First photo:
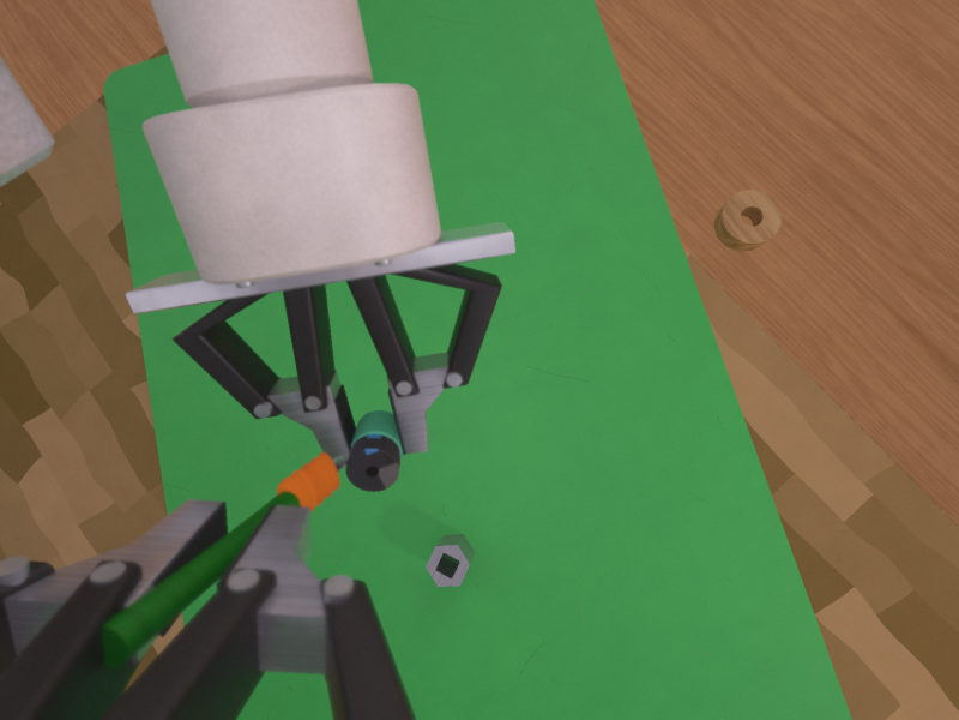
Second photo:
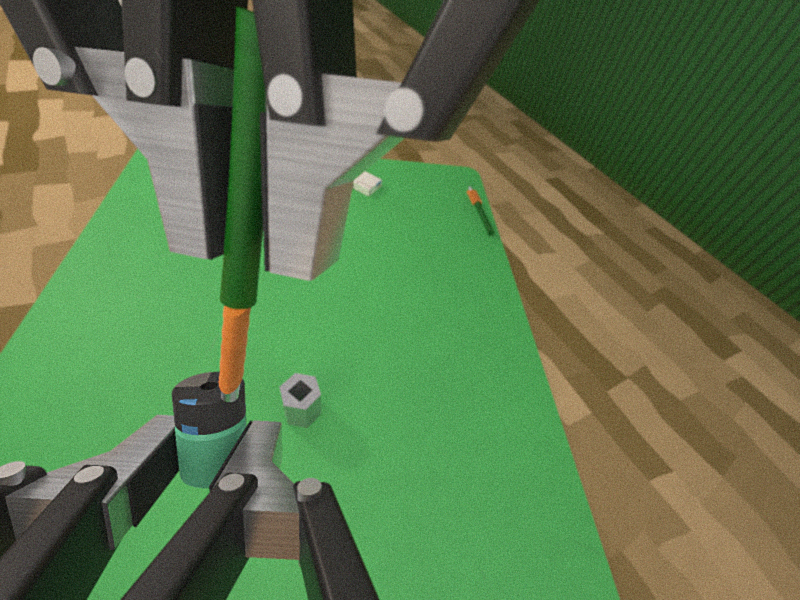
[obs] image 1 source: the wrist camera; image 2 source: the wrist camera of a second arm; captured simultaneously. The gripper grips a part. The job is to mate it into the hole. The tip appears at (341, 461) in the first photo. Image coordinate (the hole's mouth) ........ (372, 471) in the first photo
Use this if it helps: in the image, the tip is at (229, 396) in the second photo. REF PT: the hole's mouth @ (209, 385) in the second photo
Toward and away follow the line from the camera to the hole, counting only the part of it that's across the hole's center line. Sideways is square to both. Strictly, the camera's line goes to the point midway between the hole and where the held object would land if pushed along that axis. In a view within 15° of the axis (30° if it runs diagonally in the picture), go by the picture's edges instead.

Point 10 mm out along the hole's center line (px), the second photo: (206, 347)
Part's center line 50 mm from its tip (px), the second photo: (249, 181)
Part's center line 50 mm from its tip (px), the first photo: (218, 560)
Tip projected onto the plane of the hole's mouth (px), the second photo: (230, 401)
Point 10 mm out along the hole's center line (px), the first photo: (368, 493)
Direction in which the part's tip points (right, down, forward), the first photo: [0.18, -0.16, 0.97]
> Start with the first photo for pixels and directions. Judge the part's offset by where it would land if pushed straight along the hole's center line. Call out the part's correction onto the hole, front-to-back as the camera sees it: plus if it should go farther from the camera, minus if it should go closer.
+2.5 mm
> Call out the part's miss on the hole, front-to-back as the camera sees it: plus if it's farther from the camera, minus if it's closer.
-2.5 mm
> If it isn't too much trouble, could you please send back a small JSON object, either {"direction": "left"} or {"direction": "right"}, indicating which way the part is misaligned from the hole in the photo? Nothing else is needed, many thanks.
{"direction": "left"}
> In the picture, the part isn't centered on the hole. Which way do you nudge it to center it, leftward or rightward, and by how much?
Rightward, 9.4 mm
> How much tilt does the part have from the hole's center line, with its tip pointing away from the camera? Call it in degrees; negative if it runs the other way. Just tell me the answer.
10
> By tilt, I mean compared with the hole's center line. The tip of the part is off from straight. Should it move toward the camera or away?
toward
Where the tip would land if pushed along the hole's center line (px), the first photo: (342, 458)
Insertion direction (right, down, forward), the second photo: [-0.07, 0.96, 0.28]
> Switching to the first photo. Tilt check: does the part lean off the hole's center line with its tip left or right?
Right
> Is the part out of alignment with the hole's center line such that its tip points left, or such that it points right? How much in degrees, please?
Right, 19 degrees
